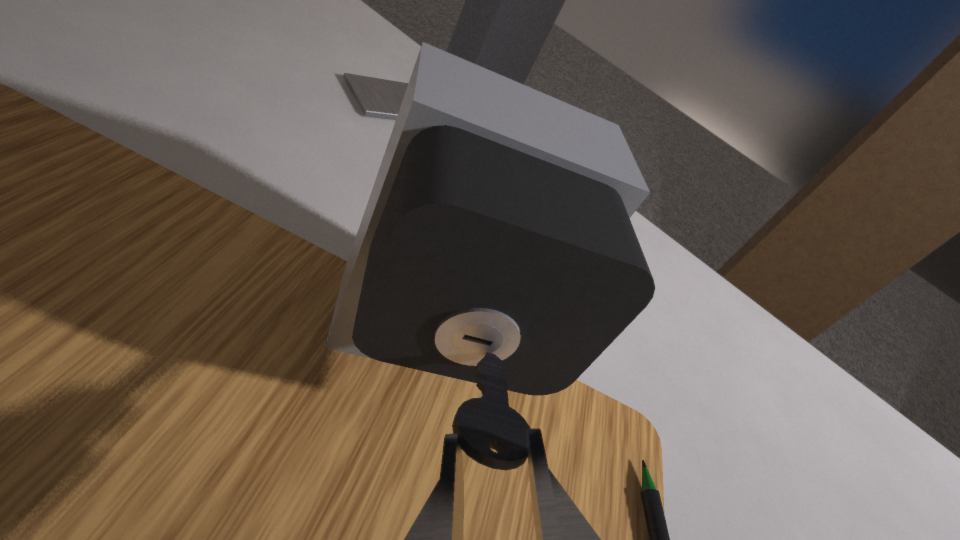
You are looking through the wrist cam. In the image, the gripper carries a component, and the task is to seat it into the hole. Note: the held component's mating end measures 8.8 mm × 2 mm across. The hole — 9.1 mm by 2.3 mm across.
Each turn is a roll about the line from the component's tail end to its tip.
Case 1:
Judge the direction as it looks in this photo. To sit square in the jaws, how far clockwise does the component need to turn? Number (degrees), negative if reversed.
-24

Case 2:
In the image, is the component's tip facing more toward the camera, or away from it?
away
